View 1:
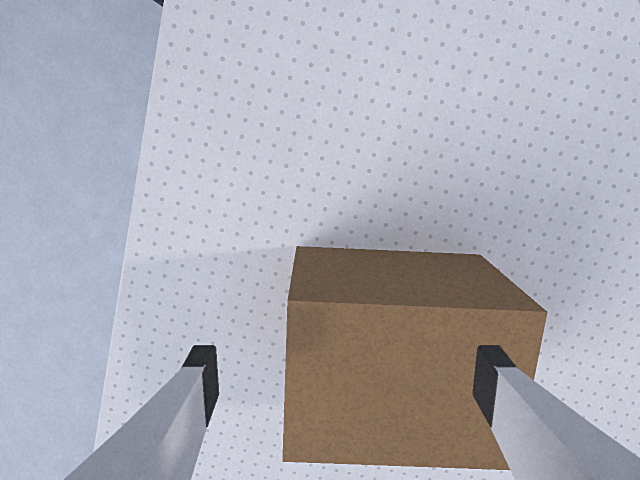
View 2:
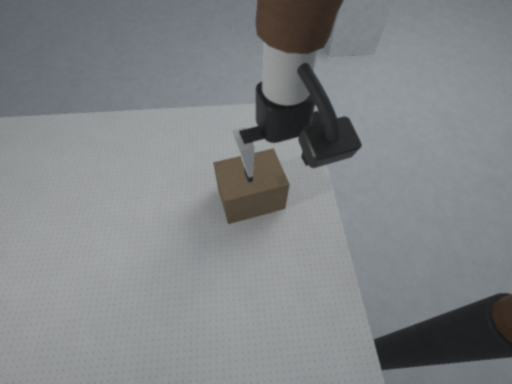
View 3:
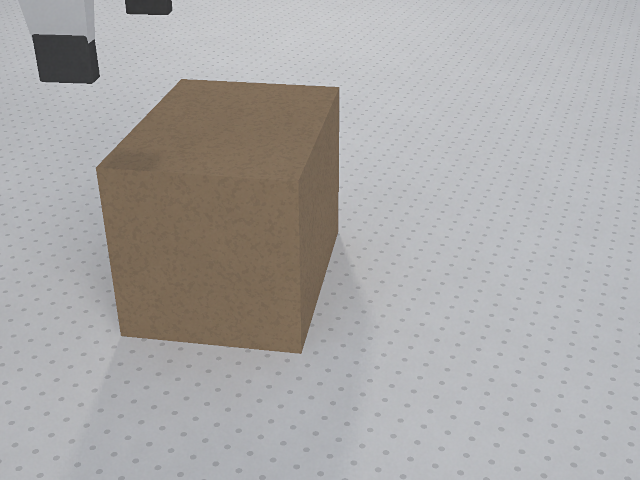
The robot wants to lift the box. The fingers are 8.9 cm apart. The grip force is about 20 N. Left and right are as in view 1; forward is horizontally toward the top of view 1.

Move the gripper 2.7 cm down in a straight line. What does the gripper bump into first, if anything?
Nothing
